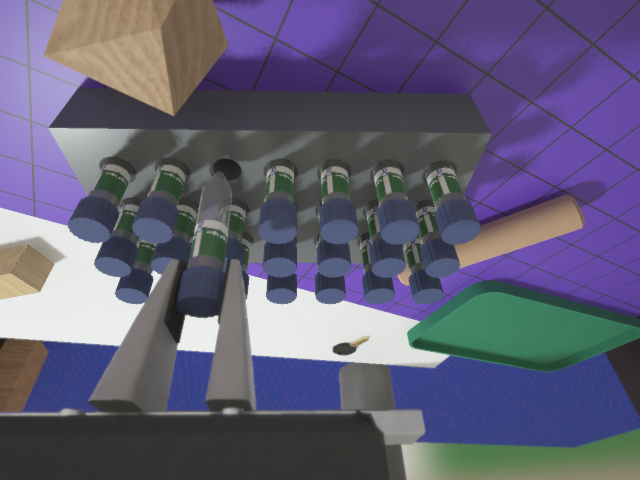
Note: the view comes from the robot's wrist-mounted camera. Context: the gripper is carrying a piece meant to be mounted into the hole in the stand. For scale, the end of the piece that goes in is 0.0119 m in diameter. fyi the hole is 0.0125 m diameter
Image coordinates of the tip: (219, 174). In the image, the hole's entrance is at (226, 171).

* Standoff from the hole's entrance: 6.4 mm
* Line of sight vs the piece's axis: 43°

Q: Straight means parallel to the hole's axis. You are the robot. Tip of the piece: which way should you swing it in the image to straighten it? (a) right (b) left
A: a

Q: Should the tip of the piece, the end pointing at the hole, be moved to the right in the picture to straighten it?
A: Yes
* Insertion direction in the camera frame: [-0.01, -0.77, 0.64]
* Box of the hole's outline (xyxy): [212, 160, 241, 182]
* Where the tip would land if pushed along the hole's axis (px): (221, 164)
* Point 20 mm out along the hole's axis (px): (220, 203)
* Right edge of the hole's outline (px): (241, 174)

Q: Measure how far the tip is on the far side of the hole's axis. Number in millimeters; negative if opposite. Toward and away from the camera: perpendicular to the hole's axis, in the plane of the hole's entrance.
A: -3.4
